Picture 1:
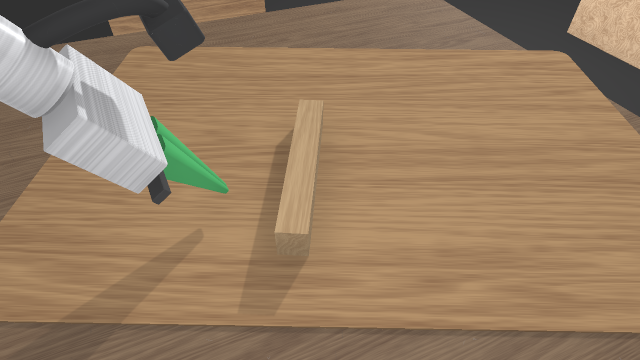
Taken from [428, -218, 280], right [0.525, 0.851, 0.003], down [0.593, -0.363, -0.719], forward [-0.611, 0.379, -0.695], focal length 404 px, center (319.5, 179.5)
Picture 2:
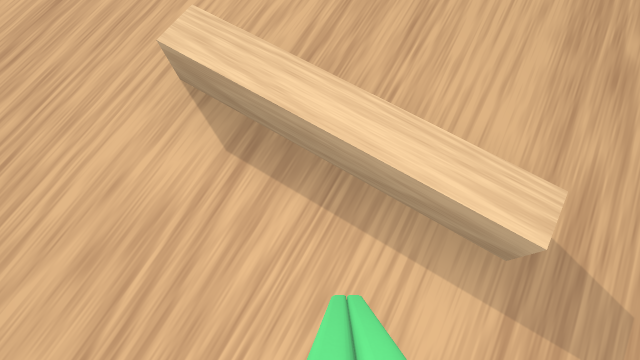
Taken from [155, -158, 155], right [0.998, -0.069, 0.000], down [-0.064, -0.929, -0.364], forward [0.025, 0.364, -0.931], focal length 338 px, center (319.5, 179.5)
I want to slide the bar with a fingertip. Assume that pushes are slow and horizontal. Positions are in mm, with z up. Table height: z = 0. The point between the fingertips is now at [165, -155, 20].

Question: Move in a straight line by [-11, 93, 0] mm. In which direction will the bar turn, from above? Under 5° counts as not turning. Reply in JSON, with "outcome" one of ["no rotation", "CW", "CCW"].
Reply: {"outcome": "CW"}

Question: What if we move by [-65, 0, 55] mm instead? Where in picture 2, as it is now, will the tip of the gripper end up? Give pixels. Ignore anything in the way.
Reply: [70, 312]

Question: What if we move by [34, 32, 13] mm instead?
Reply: [429, 200]

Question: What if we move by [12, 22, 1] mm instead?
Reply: [370, 239]

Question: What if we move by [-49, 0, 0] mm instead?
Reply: [216, 309]

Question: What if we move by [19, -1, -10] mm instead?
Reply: [392, 298]
